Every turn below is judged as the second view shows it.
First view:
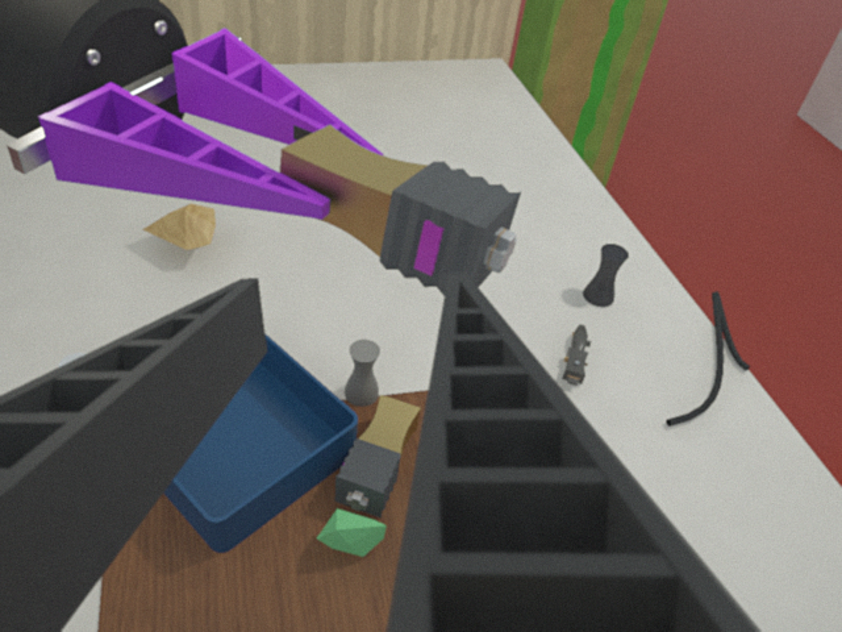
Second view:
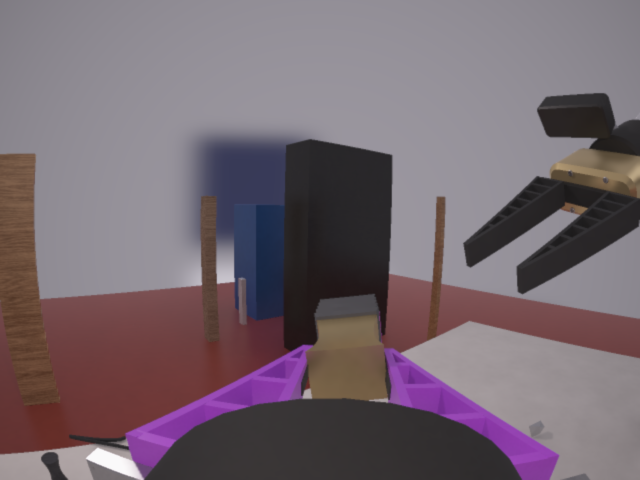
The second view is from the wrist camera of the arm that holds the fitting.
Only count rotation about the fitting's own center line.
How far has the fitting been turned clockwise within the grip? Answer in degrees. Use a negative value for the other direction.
-8
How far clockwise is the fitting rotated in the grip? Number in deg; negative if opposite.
-8
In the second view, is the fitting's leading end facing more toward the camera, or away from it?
away
